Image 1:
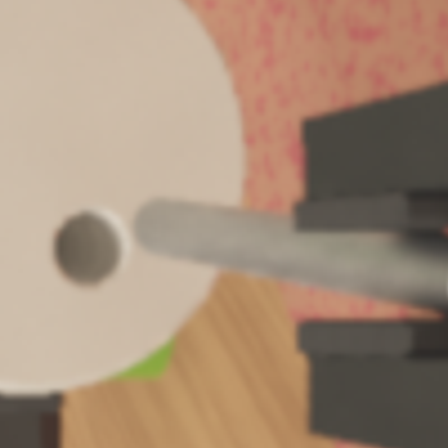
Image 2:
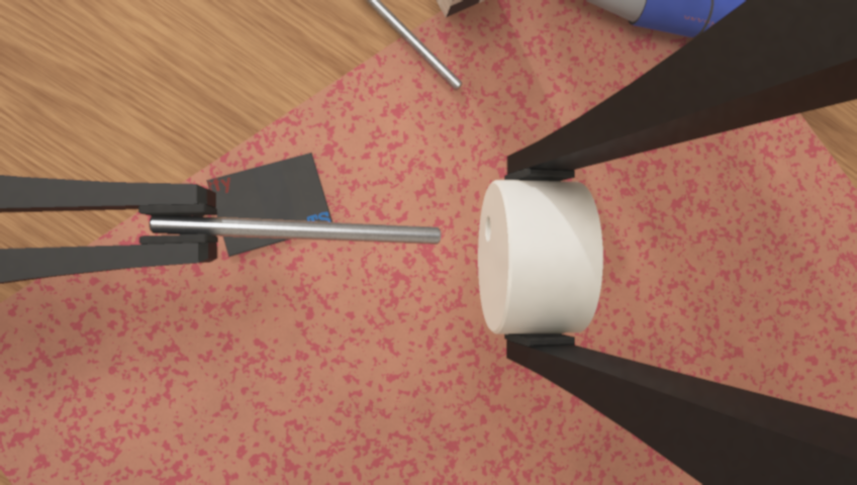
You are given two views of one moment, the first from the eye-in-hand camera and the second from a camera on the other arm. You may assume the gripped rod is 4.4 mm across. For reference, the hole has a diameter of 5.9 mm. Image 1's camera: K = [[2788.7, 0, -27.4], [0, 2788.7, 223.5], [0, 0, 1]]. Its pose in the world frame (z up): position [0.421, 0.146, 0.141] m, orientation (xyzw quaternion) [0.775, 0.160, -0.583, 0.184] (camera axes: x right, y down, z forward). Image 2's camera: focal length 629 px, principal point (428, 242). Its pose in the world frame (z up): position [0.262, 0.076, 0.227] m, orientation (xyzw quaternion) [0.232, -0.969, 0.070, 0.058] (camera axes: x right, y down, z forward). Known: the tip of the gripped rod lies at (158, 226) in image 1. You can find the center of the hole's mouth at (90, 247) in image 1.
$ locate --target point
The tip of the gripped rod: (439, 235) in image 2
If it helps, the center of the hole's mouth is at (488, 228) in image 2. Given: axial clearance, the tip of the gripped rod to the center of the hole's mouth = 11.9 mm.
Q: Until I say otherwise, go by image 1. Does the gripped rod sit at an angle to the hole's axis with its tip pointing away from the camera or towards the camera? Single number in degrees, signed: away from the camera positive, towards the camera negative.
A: 6
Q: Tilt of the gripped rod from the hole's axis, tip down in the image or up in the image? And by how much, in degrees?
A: Up, 2°
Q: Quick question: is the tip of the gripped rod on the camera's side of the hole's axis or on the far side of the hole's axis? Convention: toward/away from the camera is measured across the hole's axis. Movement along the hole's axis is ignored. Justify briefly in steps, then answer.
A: Image 1: tip at (158, 226), hole at (90, 247)
Image 2: tip at (439, 235), hole at (488, 228)
Let g be the gap along the axis, d the offset away from image 1's camera, and s the offset downward in image 1
s ≈ -1.9 mm
In image 1 it looks 5.0 mm out along the axis: 0.33 g + 0.94 d + 0.01 s = 5.0
In image 2 it looks 11.9 mm out along the axis: 0.98 g + 0.2 d = 11.9
Solving: g = 11.9 mm, d = 1.2 mm
So: Far side
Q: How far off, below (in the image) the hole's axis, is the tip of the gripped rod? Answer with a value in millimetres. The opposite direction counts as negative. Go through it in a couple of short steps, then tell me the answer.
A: Tip at (158, 226), hole at (90, 247)
Gap along the axis ≈ 11.9 mm
Pushed straight in, it lands at (105, 224)
Its miss has a component of 23.9 px up in the image
Scale that way ≈ 12.67 px/mm
Offset = 23.9 / 12.67 = 1.9 mm
So: -1.9
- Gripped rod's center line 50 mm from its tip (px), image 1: (385, 264)
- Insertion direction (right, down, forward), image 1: [-0.29, -0.01, 0.96]
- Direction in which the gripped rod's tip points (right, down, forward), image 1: [-0.19, -0.04, 0.98]
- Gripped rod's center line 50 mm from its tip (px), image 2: (228, 227)
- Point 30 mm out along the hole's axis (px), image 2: (365, 227)
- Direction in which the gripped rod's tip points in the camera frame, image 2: [0.98, 0.04, 0.20]
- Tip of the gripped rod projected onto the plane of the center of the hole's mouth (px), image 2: (486, 236)
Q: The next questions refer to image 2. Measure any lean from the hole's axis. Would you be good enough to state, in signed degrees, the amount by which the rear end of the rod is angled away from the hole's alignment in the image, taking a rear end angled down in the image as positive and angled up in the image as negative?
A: -2°
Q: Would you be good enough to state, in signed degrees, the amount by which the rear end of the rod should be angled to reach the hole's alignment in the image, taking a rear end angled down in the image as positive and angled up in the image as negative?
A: +2°
